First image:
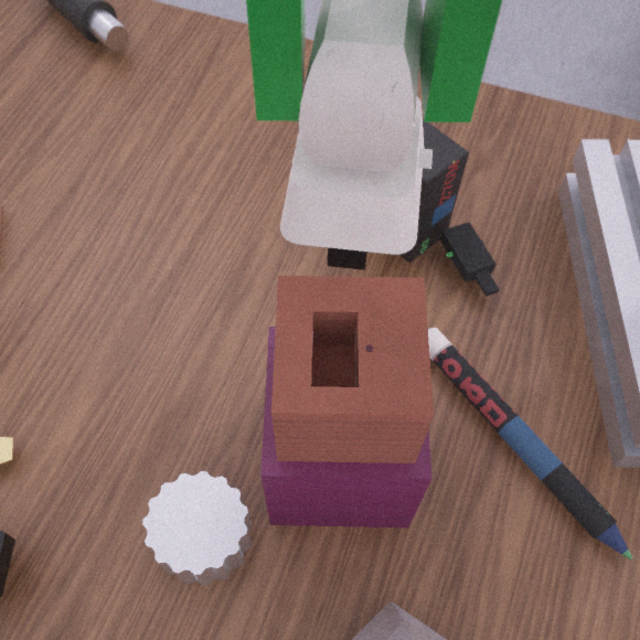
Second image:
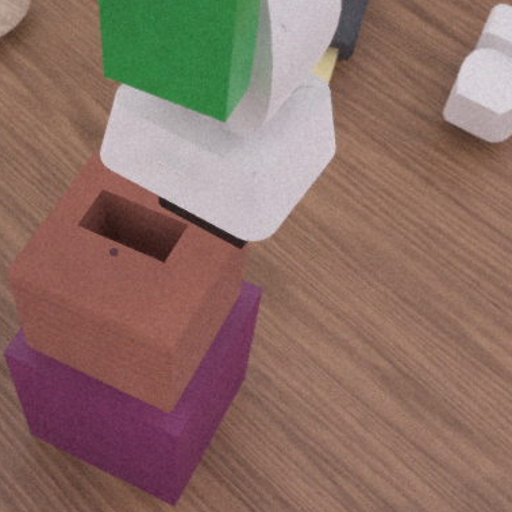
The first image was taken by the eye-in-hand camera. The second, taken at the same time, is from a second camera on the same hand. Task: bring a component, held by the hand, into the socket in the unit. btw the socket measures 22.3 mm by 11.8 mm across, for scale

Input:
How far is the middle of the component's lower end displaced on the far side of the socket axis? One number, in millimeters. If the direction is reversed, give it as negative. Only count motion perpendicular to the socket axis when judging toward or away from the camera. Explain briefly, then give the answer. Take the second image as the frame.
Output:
The second image: lower end at (212, 213), socket at (132, 225)
The first image: lower end at (350, 237), socket at (335, 348)
Let g be the gap along the axis, d the offset away from the second image's camera, and s the offset to the right in the second image
s ≈ 16.8 mm
In the second image it looks 1.6 mm out along the axis: 0.62 g + 0.78 d - 0.06 s = 1.6
In the first image it looks 27.2 mm out along the axis: 0.51 g - 0.43 d + 0.75 s = 27.2
Solving: g = 18.8 mm, d = -11.6 mm
Answer: -11.6
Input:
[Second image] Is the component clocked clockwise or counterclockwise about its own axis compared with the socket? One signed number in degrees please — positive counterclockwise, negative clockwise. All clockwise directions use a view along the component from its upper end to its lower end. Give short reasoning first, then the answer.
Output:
Across its lower end, its midline runs from (173, 192) to (252, 234)
Matched to the socket, that would run from (170, 196) to (254, 230)
So it's rolled about 7° clockwise
Answer: -7
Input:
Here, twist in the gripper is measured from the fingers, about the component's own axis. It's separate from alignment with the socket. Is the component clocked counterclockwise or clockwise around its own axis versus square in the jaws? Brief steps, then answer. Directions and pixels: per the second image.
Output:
Across its lower end, its midline runs from (173, 192) to (252, 234)
Square in the fingers, that would run from (170, 196) to (254, 230)
So it's rolled about 7° clockwise
Answer: clockwise
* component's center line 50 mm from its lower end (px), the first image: (365, 54)
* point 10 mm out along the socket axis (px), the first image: (336, 327)
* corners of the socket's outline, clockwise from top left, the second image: (102, 189), (188, 224), (164, 262), (77, 225)
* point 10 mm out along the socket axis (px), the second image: (131, 195)
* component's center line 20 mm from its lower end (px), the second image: (218, 140)
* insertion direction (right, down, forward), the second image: [0.01, 0.45, 0.89]
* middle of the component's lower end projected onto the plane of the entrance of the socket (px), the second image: (207, 269)
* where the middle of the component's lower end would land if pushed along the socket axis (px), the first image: (346, 283)
